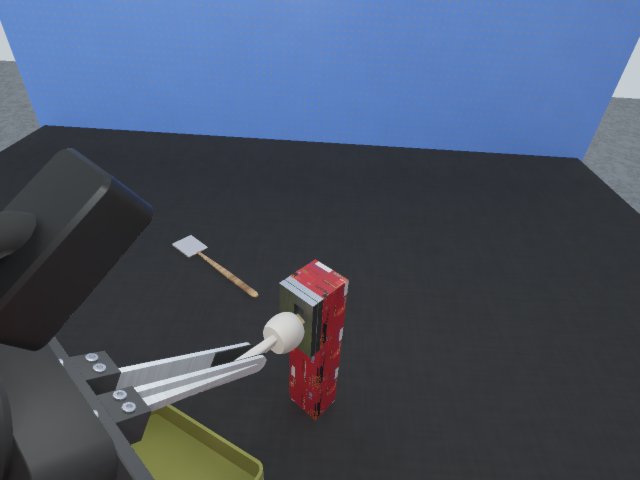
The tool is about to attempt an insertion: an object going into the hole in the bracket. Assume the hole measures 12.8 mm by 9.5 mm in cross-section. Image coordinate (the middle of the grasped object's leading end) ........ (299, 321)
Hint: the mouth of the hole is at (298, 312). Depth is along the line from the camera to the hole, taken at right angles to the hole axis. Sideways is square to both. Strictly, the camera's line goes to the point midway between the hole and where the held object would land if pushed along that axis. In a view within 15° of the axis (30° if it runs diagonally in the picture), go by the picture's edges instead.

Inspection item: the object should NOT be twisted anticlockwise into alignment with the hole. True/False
False
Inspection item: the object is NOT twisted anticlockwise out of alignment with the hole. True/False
True
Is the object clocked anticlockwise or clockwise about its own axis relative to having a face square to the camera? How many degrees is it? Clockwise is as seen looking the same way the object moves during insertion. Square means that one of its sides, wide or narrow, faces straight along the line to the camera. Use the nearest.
Can't tell exactly from this view: probably between 6° clockwise and 23° anticlockwise. I'd look again from closer, or from another side.
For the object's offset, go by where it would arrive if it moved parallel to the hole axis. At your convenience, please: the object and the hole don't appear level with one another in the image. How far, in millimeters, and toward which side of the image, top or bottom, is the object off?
Toward the bottom, 5.1 mm
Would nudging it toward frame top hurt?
No
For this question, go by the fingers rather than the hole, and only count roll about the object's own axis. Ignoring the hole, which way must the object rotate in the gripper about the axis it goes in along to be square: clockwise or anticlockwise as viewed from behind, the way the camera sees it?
anticlockwise
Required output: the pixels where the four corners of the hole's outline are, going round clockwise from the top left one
(293, 302), (303, 309), (303, 322), (293, 315)
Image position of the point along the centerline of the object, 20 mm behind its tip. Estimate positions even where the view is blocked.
(277, 337)
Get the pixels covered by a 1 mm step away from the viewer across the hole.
0.7
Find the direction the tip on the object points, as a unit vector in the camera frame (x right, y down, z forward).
[0.68, -0.40, 0.62]
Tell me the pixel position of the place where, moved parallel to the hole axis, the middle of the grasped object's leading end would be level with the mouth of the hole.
(303, 318)
